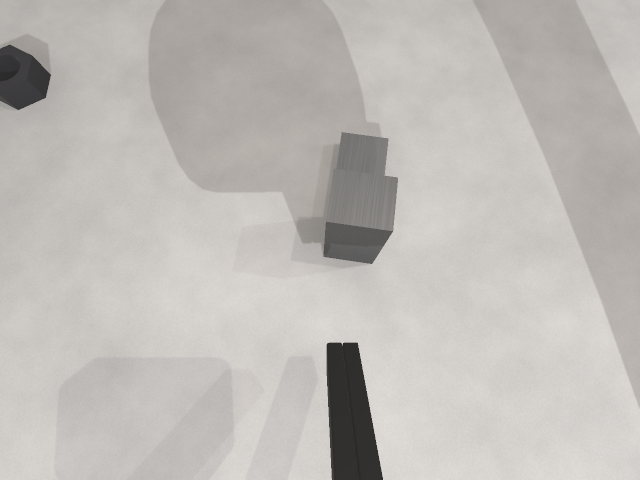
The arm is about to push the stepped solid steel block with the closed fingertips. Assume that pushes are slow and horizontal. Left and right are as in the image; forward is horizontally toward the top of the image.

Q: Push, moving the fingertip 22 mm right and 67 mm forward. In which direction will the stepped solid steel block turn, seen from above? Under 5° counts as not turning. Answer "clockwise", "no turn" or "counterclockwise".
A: counterclockwise

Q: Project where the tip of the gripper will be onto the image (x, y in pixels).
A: [387, 200]
